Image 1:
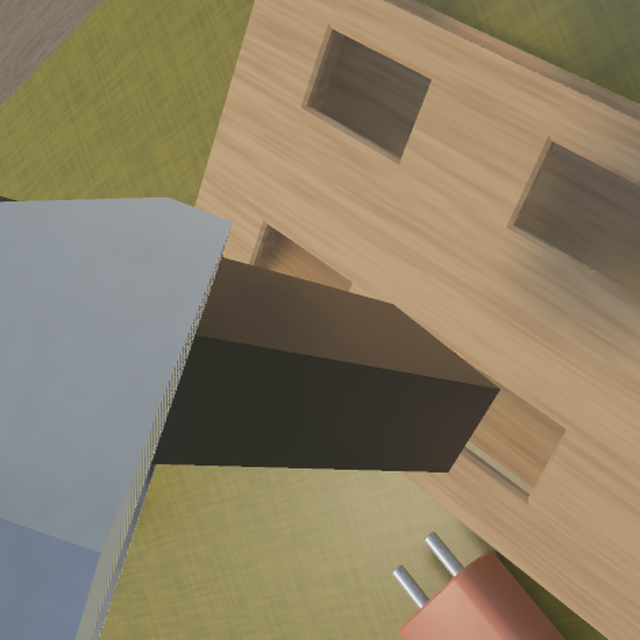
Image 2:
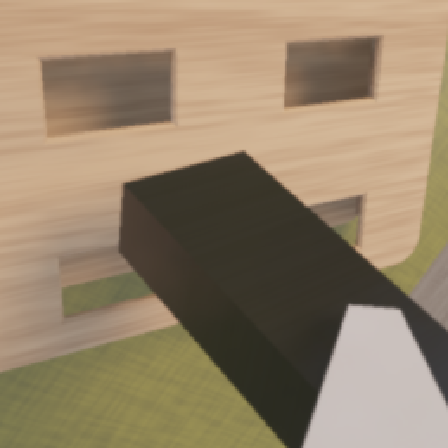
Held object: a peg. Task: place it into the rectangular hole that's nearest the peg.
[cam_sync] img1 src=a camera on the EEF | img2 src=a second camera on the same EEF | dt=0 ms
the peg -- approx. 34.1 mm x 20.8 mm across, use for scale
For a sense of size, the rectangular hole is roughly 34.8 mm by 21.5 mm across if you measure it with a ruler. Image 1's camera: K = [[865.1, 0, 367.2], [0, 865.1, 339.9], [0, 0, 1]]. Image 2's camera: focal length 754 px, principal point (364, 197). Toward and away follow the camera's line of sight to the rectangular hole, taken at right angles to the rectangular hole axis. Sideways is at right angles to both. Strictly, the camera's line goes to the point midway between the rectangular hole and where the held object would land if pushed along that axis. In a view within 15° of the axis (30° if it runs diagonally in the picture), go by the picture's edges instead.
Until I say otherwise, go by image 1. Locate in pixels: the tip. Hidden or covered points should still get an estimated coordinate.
(422, 385)
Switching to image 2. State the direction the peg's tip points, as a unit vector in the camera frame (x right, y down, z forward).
[-0.67, -0.55, 0.50]
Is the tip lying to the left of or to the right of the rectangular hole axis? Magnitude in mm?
Right, 4 mm
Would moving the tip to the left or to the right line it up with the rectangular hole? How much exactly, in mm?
Left, 4 mm
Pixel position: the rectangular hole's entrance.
(112, 95)
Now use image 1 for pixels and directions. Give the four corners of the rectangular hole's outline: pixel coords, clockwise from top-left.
(452, 352), (564, 429), (526, 498), (420, 419)
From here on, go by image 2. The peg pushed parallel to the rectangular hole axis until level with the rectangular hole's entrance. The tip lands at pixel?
(134, 148)
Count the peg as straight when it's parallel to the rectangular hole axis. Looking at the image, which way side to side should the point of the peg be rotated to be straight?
Right
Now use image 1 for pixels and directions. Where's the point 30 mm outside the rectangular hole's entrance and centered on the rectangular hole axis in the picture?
(424, 454)
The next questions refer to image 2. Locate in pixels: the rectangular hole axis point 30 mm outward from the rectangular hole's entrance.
(151, 132)
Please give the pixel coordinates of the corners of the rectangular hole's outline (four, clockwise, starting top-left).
(40, 61), (173, 51), (174, 124), (48, 140)
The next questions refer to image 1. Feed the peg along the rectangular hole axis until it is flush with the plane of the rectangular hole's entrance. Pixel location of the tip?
(498, 358)
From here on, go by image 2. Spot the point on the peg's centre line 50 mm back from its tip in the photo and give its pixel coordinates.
(305, 323)
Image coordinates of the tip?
(180, 197)
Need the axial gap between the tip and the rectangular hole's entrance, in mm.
34 mm
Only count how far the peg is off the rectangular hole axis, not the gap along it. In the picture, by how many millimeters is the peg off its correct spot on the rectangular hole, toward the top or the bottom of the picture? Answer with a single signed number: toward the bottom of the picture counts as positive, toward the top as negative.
+17 mm
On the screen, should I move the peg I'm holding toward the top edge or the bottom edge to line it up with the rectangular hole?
top
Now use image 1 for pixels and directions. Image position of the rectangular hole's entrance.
(488, 424)
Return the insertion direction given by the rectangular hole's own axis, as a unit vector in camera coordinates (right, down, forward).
[0.59, -0.15, 0.79]
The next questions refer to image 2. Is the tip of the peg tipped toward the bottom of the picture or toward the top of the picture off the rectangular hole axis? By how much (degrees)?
Up, 14°
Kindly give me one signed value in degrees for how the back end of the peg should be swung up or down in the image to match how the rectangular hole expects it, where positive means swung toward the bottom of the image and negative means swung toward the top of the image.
-14°
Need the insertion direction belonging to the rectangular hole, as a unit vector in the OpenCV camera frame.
[-0.56, -0.40, 0.73]
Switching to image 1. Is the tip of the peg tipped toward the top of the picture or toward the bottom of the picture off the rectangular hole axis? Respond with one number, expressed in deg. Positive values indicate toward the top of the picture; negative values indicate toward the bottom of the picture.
-16
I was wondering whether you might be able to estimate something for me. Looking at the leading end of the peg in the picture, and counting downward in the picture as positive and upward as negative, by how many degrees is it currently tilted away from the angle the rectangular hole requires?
+16°
